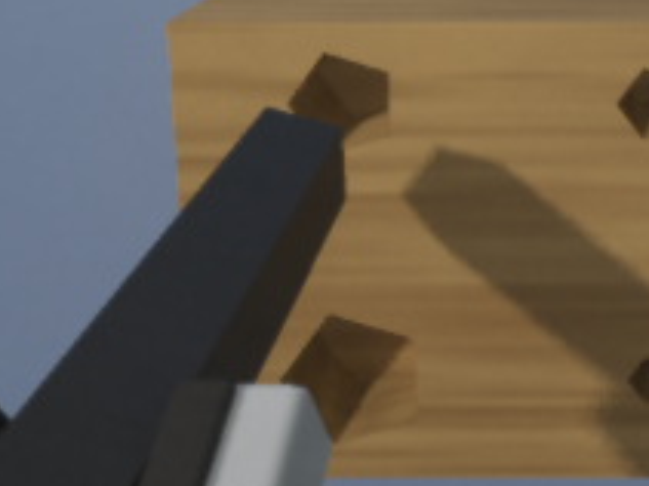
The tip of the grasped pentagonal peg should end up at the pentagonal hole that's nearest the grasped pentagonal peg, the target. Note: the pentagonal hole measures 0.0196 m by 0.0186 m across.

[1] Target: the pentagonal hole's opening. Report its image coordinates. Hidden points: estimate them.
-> (343, 104)
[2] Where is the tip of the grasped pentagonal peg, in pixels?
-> (293, 161)
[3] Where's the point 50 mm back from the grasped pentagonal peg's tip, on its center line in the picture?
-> (129, 411)
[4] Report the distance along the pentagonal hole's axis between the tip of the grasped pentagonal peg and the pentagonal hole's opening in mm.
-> 23.4 mm
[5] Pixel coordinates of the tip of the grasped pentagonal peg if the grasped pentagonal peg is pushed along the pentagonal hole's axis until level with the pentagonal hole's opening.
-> (339, 101)
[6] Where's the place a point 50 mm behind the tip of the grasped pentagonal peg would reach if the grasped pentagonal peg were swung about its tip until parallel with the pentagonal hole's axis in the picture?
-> (113, 392)
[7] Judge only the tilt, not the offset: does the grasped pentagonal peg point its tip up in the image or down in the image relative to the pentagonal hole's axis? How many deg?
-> Up, 2°
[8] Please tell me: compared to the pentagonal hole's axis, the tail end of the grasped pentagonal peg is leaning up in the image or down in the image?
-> Down
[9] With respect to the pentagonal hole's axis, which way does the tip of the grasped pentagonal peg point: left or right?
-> Left
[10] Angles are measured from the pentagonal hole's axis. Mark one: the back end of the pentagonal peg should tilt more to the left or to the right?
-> left
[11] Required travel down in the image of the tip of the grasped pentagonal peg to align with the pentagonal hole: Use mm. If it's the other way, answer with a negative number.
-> +0.5
